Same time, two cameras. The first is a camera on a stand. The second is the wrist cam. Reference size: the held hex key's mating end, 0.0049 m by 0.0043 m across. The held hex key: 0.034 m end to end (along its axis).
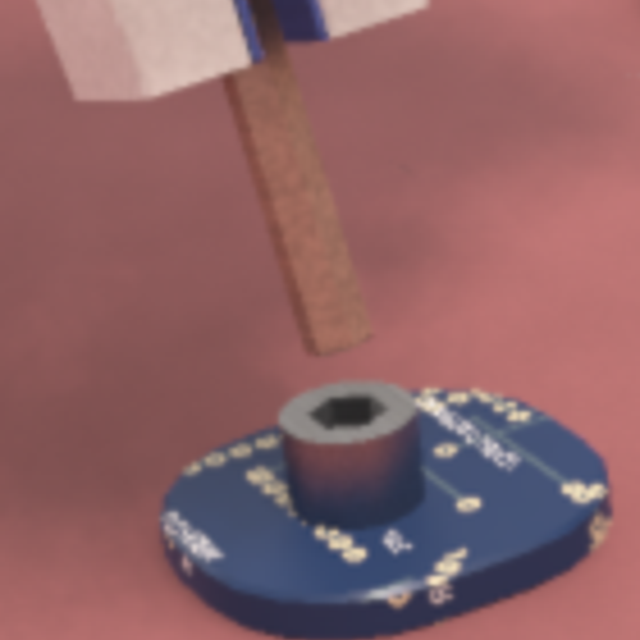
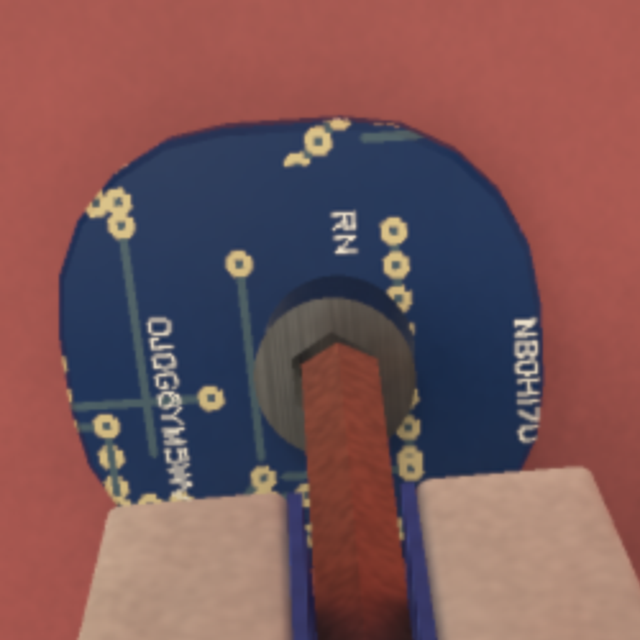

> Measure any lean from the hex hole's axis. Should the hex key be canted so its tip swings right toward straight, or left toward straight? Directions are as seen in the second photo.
Right
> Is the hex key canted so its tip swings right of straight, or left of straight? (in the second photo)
Left
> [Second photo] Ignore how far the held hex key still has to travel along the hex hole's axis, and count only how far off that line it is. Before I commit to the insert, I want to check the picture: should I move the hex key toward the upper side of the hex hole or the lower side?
Move it toward the lower side in the picture.
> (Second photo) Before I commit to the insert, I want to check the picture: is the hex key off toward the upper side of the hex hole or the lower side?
It's off toward the upper side in the picture.
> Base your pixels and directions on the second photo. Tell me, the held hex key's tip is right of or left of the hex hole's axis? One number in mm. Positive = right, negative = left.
1
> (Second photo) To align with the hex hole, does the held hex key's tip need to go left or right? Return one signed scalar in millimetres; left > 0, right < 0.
1
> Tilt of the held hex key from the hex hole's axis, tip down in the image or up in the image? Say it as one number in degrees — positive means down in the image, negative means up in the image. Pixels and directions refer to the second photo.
-17
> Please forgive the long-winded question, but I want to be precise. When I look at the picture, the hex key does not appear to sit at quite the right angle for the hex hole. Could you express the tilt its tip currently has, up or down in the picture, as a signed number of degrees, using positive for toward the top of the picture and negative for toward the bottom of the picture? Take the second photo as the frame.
+17°
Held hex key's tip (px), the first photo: [340, 346]
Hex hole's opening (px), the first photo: [348, 411]
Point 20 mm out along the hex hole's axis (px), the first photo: [317, 149]
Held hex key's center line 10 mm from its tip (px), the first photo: [298, 210]
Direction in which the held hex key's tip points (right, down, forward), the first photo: [0.26, 0.95, 0.19]
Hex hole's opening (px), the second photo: [335, 379]
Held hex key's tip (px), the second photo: [340, 378]
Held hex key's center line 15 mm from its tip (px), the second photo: [355, 537]
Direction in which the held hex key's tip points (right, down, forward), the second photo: [-0.10, -0.67, 0.74]
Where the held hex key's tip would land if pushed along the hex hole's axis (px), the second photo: [344, 353]
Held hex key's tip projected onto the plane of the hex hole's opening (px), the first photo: [349, 422]
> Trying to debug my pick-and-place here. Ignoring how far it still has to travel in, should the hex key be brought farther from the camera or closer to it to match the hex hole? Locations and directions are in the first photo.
Farther
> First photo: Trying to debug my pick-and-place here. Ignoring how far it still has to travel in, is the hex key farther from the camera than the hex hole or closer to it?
Closer
